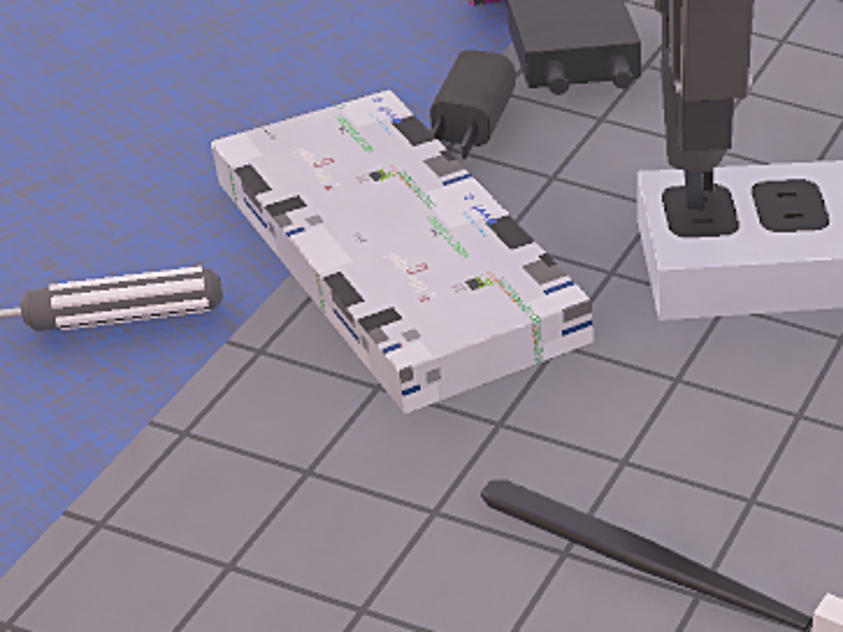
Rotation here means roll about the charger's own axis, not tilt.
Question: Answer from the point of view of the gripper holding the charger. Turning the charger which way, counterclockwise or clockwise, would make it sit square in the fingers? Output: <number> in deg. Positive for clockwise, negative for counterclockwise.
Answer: -24

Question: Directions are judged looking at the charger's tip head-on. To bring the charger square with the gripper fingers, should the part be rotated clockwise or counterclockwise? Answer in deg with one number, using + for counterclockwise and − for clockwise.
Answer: -24

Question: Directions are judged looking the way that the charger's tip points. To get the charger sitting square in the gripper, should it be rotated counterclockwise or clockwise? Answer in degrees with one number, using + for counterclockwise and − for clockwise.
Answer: 24

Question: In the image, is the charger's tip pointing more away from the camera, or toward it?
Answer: away

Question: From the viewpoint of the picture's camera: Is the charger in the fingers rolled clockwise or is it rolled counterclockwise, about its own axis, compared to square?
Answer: clockwise
